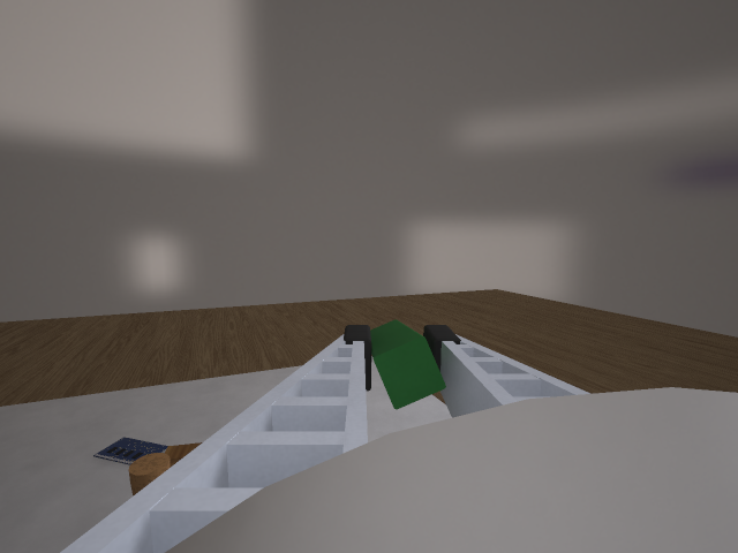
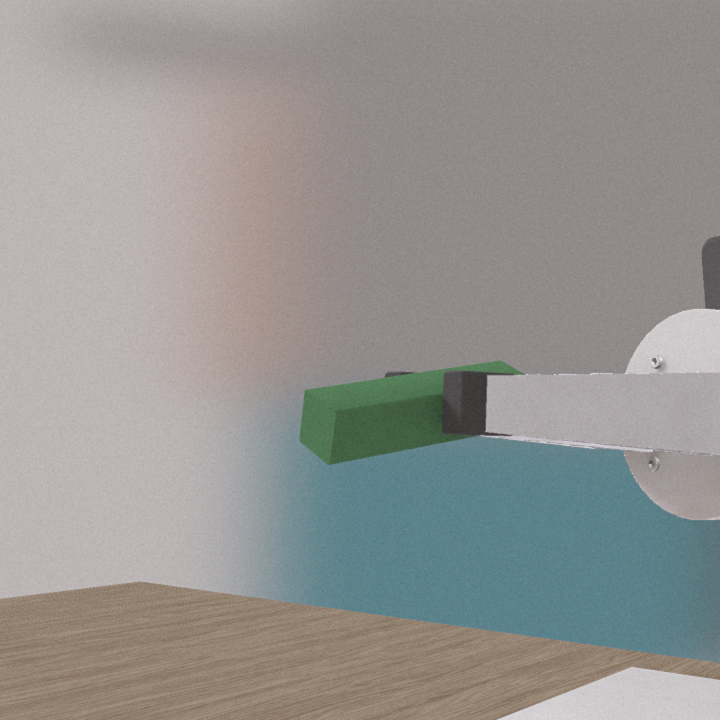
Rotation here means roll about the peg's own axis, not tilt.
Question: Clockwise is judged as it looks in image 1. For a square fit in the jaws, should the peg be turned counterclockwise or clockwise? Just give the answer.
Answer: clockwise
